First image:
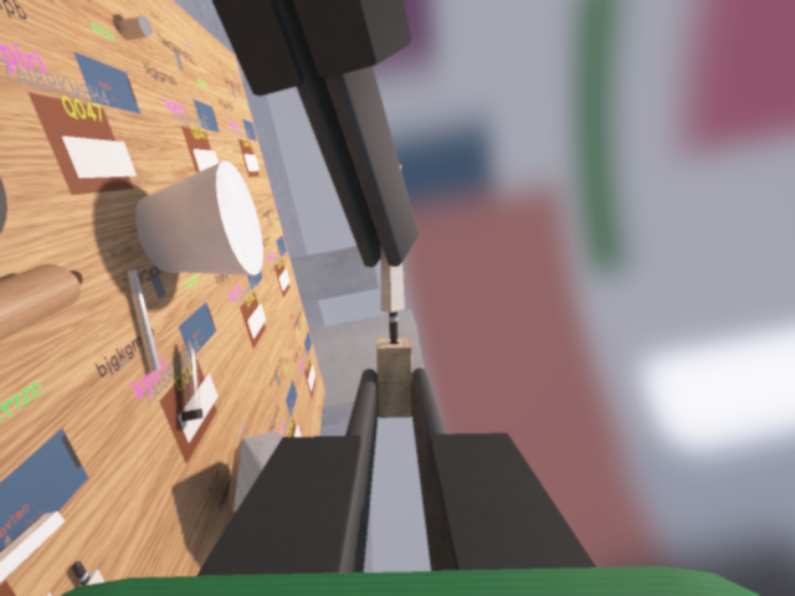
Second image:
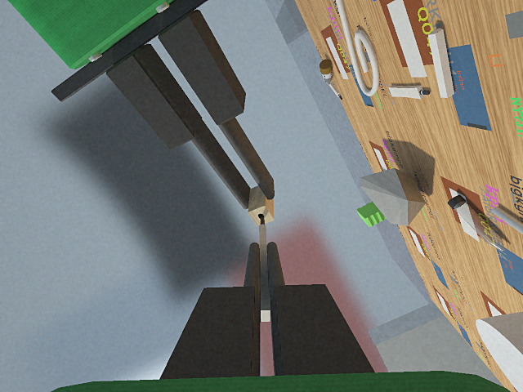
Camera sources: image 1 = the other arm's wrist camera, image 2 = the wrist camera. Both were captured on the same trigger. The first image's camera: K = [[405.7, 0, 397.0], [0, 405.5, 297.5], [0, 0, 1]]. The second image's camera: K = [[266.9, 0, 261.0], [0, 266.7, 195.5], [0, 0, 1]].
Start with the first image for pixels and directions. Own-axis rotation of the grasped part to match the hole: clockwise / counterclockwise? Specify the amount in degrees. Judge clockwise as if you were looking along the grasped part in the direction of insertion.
Can't tell exactly from this view: probably between 14° clockwise and 32° counterclockwise. A closer look or another angle would help.
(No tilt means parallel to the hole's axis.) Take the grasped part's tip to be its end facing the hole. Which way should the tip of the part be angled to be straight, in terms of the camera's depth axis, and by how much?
Away from the camera, 4°
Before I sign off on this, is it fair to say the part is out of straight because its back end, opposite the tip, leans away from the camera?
Yes
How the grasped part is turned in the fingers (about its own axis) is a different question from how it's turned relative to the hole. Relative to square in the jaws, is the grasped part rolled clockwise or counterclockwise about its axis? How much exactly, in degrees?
Hard to tell from this view: probably between 7° clockwise and 39° counterclockwise. A closer look or another angle would help.
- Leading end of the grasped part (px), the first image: (393, 341)
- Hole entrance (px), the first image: (394, 342)
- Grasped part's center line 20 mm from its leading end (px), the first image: (392, 282)
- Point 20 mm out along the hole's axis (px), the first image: (393, 284)
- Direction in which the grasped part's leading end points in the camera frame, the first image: [0.02, 1.00, 0.08]
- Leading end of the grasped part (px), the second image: (262, 218)
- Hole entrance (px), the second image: (261, 216)
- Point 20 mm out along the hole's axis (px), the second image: (260, 241)
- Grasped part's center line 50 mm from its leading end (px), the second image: (264, 295)
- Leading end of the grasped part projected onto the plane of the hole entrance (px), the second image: (262, 217)
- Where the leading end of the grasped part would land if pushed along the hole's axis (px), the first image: (393, 341)
